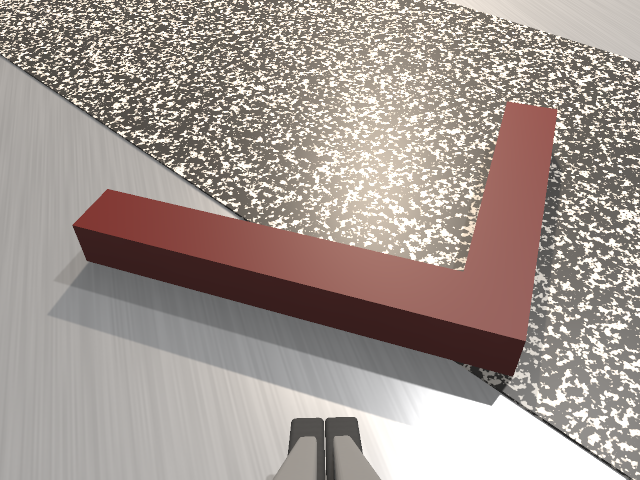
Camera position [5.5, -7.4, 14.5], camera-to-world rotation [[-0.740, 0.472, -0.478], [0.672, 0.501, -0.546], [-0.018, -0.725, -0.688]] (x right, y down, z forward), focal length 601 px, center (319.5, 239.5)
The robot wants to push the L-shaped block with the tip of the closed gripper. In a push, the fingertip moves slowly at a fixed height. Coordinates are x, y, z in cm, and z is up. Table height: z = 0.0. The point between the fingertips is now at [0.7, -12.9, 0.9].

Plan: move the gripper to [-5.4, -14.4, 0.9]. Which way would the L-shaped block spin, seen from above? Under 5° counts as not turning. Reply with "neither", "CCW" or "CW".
CCW

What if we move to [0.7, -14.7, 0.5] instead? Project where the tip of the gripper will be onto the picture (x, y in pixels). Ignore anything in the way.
[278, 399]
